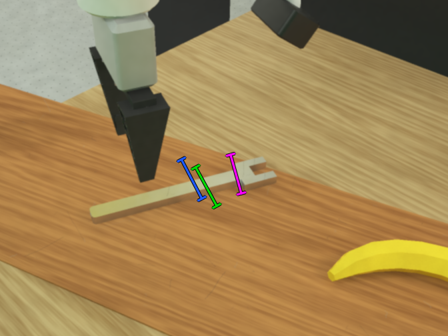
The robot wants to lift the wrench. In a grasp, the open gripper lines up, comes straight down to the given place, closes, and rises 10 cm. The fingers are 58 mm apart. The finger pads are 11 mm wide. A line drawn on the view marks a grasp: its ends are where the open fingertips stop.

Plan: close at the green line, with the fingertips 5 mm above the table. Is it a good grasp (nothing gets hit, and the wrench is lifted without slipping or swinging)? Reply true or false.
true
